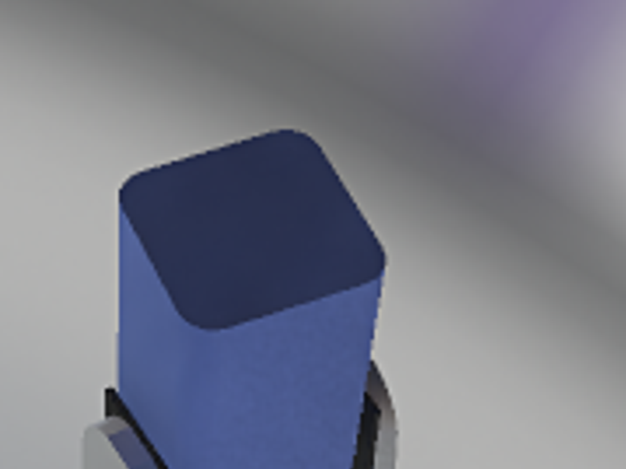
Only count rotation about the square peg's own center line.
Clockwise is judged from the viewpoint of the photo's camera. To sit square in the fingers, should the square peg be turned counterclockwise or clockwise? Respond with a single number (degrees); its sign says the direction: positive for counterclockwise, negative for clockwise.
6

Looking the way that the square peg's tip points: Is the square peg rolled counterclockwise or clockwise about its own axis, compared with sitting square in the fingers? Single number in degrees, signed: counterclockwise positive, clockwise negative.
6
